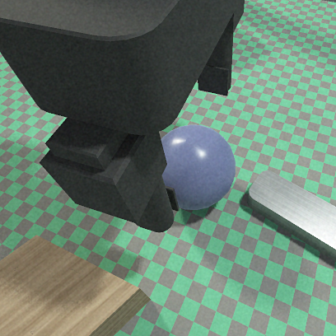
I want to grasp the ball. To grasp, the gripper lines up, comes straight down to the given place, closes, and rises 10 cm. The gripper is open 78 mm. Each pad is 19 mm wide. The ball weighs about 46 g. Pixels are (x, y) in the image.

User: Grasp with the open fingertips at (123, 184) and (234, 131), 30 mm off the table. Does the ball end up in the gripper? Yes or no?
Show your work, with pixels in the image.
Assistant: Way in: clear.
The fingers overlap it by 23 mm from their tips.
Width at the pads: 51 mm
Once gripped, the pads press on it about 10° from head-on.
Weight: about 46 g
Center of mass: (193, 166), 8 mm horizontally from the middle of where it's gripped
The pads can hold that.
Answer: Yes
